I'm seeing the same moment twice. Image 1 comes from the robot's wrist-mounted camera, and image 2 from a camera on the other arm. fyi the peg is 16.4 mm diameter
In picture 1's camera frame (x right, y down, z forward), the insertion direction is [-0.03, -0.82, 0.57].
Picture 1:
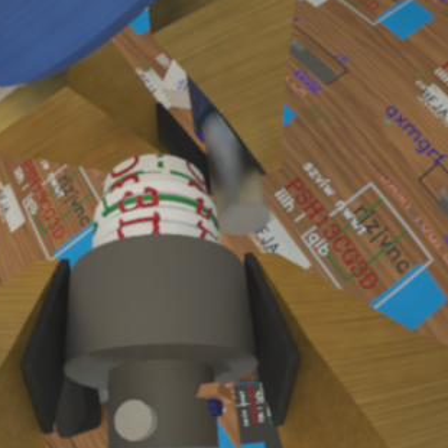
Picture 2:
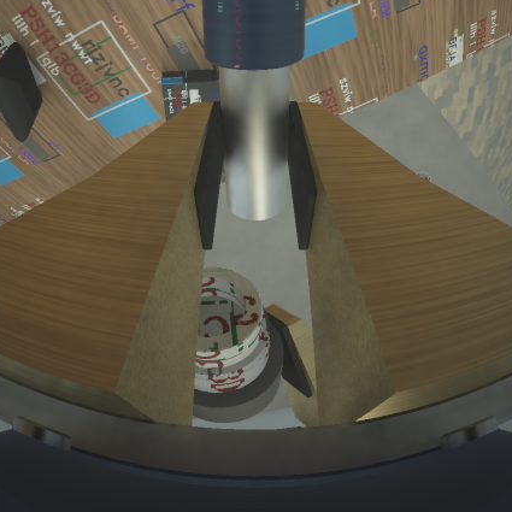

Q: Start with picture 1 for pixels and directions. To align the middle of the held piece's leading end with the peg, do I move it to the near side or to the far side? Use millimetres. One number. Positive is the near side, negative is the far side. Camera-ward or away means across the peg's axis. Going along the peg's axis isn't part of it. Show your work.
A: Picture 1: leading end at (154, 189), peg at (243, 219)
Picture 2: leading end at (207, 305), peg at (256, 200)
Let g be the gap along the axis, d the offset away from picture 1's camera, and s the offset to the right in picture 1
s ≈ -22.4 mm
In picture 1 it looks -11.0 mm out along the axis: 0.82 g + 0.57 d + 0.06 s = -11.0
In picture 2 it looks 24.4 mm out along the axis: 0.77 g - 0.59 d - 0.25 s = 24.4
Solving: g = 5.4 mm, d = -24.8 mm
Answer: -24.8
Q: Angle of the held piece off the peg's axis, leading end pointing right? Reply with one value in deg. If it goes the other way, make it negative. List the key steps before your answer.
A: Leading end at (154, 189)
50 mm back along its center line: (161, 404)
If it were straight, that would be at (161, 404)
The difference has a component of 0.0 px right
At about 5.51 px/mm, that's 0.0 / 5.51 = 0.0 mm
Its tail end leans asin(0.0 / 50) = 0° that way
Answer: 0
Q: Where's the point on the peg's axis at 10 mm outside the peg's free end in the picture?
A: (249, 248)
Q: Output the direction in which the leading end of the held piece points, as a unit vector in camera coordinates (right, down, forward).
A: [-0.03, -0.82, 0.57]
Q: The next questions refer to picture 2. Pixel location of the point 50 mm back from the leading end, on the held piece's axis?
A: (224, 379)
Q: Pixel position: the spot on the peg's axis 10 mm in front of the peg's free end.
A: (256, 226)
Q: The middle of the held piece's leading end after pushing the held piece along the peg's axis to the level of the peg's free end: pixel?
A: (204, 292)
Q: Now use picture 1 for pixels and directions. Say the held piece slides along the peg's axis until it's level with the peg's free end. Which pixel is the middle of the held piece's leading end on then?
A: (154, 172)
